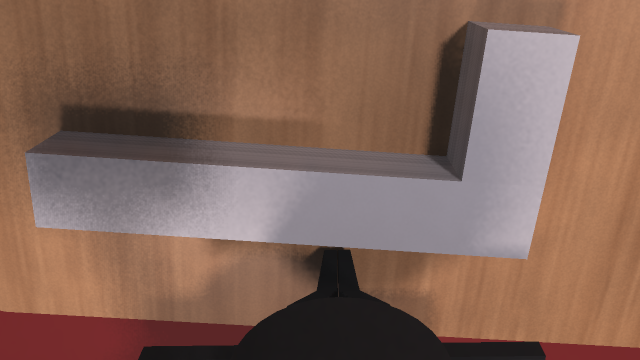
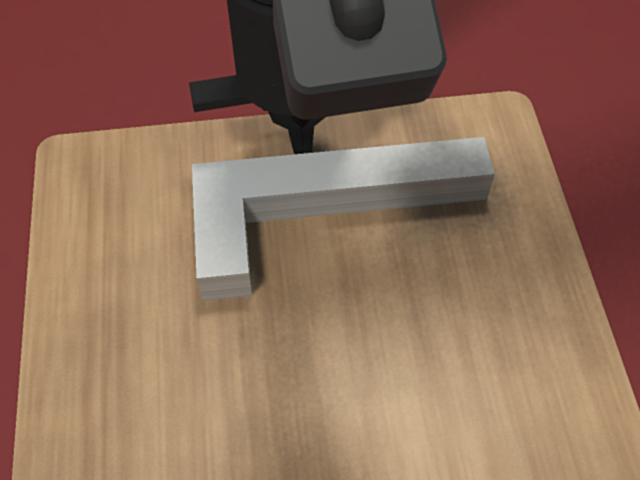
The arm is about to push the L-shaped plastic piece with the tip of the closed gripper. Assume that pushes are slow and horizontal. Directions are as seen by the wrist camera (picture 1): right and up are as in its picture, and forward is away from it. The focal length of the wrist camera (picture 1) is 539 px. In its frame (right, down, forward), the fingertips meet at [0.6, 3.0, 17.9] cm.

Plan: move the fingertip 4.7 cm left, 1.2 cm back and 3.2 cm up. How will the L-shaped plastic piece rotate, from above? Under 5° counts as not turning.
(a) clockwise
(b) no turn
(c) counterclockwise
a
